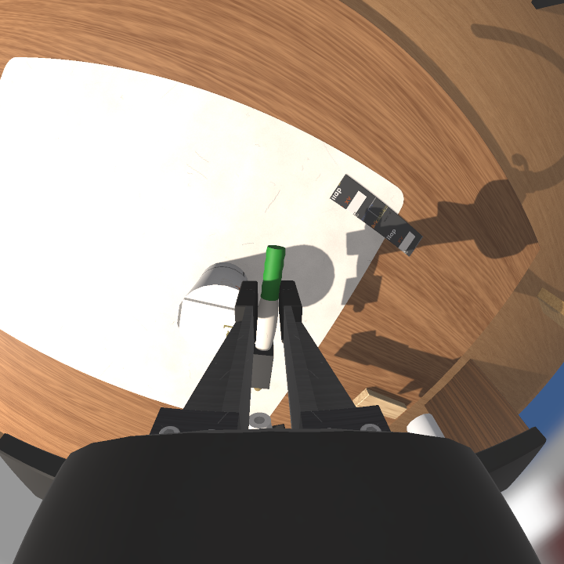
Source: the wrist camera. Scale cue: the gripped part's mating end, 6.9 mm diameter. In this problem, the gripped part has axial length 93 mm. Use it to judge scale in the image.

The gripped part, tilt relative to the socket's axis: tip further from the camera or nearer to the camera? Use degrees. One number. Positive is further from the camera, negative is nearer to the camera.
5

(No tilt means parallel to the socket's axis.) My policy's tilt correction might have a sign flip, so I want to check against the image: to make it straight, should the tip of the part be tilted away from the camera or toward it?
The tip should be tilted toward the camera.

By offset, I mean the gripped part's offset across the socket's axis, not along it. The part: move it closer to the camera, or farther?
Closer

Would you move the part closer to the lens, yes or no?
Yes

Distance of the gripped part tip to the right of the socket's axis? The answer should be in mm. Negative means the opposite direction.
0

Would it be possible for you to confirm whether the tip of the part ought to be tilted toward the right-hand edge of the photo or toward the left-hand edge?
It ought to be tilted toward the right-hand edge.

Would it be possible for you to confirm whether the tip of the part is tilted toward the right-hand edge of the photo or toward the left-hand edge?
It is tilted toward the left-hand edge.
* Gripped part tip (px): [257, 389]
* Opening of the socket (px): [259, 420]
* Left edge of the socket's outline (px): [253, 420]
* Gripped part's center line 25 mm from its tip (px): [261, 358]
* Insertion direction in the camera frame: [0.00, 0.96, 0.30]
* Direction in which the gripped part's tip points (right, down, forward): [-0.14, 0.92, 0.36]
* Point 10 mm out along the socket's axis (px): [258, 409]
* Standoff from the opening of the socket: 24 mm
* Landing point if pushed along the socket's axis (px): [259, 415]
